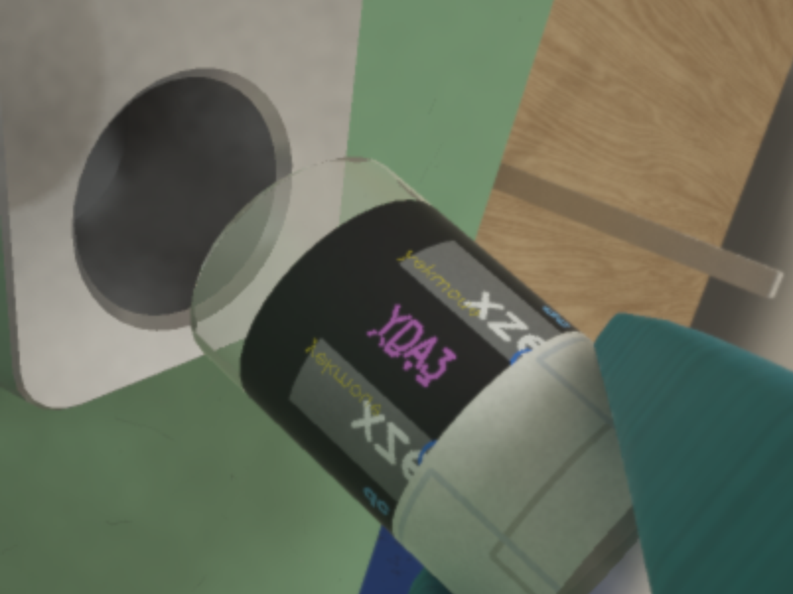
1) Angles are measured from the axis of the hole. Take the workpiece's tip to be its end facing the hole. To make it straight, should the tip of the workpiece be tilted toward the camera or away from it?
The tip should be tilted 3° away from the camera.
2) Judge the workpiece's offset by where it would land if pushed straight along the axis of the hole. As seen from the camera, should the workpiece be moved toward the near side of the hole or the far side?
far
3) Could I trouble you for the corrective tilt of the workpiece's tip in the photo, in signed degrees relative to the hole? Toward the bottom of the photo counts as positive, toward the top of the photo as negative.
+16°
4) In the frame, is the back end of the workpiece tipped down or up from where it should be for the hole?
down
